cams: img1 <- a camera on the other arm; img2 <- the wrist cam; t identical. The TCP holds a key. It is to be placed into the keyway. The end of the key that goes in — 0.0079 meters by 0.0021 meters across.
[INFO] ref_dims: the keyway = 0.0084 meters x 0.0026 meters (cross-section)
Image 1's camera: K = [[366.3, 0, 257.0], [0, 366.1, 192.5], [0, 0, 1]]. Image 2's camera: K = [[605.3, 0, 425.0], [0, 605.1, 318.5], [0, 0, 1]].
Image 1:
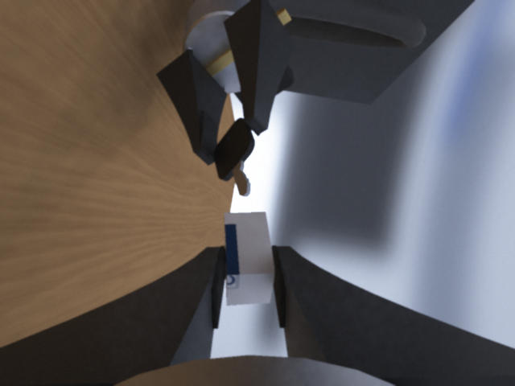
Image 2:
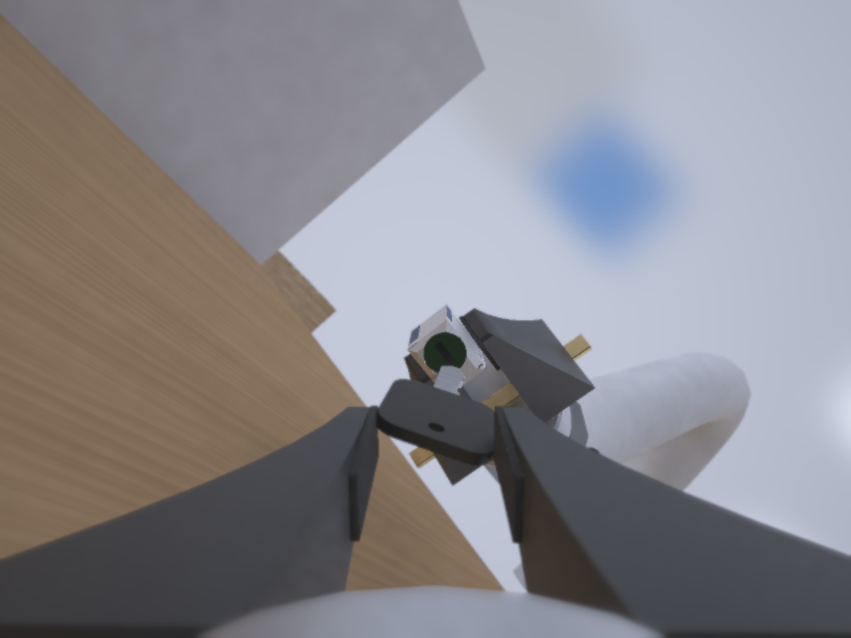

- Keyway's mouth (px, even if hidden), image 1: [246, 228]
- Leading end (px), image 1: [247, 194]
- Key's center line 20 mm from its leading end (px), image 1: [238, 166]
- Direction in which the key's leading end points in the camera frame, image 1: [0.23, 0.68, -0.70]
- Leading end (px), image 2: [454, 370]
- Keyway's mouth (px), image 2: [445, 353]
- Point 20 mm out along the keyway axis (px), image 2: [445, 371]
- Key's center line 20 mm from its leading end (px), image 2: [446, 395]
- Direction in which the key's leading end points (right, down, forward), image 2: [0.15, -0.25, 0.96]
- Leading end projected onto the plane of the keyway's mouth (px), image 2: [453, 355]
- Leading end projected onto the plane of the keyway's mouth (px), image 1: [250, 225]
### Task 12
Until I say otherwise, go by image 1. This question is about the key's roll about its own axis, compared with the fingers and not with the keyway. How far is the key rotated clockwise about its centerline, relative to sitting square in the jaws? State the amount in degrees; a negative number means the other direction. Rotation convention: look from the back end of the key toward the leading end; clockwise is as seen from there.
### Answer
17
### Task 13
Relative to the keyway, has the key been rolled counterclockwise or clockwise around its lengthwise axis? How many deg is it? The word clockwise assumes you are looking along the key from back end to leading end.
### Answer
34° counterclockwise
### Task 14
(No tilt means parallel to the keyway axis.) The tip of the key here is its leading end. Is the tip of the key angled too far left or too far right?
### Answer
Too far right
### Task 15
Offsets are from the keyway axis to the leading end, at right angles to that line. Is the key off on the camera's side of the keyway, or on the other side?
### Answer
the camera's side
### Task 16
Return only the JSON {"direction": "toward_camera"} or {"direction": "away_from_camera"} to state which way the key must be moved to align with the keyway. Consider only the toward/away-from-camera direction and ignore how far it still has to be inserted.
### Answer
{"direction": "away_from_camera"}
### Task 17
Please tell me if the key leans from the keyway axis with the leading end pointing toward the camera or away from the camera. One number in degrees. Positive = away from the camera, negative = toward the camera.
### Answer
-1
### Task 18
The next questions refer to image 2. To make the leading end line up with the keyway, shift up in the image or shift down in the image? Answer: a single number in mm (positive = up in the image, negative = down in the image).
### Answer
1
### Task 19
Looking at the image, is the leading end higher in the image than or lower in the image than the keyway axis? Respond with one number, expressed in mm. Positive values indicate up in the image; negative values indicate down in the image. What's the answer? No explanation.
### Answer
-1
